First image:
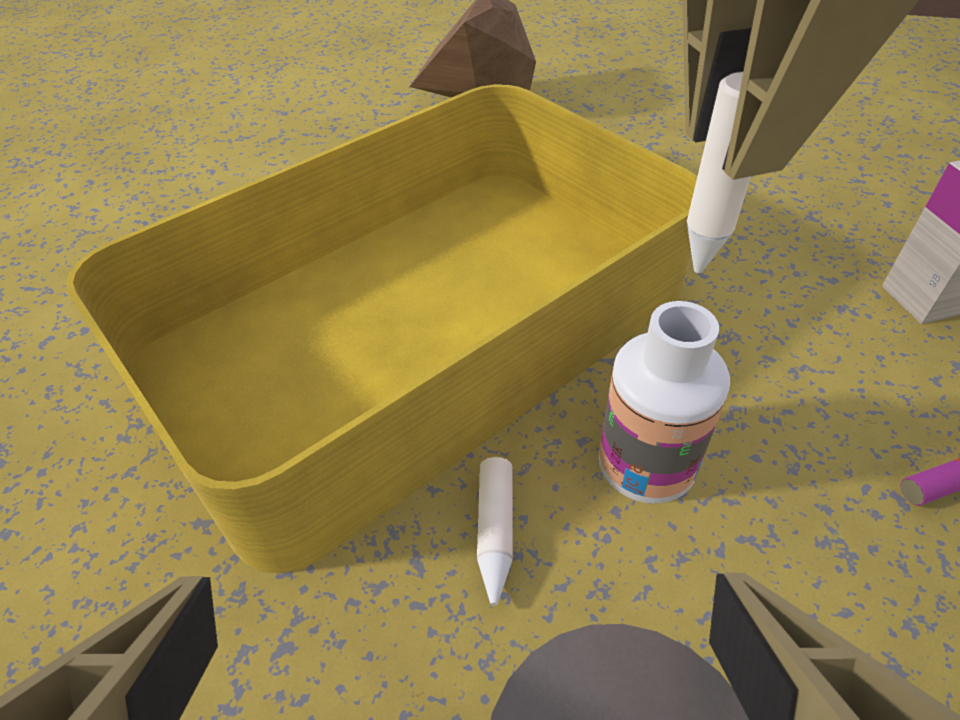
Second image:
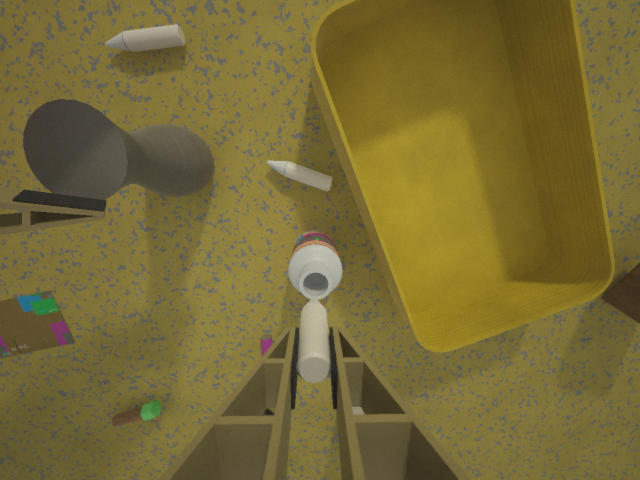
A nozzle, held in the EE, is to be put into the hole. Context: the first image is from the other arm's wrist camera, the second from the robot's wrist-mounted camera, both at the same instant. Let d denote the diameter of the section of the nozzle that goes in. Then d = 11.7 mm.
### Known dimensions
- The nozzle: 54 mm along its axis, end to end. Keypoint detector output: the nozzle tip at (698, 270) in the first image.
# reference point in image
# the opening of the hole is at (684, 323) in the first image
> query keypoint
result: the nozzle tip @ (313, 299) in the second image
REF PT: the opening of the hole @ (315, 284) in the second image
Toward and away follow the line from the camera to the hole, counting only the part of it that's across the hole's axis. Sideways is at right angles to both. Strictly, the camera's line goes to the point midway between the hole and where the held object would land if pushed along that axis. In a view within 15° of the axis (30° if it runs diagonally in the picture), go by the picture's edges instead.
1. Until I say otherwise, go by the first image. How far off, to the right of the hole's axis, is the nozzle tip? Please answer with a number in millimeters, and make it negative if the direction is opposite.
-0.2
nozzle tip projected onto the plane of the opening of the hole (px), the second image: (313, 282)
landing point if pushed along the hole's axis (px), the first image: (682, 327)
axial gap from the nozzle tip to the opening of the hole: 22.5 mm
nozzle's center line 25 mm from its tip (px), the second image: (313, 324)

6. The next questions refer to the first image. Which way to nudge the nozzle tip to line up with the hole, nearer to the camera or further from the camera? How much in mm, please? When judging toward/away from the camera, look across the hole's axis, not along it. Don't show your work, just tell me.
further, 1.7 mm

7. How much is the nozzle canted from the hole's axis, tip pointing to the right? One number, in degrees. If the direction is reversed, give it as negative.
0.0
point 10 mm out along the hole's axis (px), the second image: (315, 291)
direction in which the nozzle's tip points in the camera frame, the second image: [-0.02, -0.24, 0.97]
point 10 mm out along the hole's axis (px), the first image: (691, 299)
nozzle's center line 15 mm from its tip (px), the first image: (710, 226)
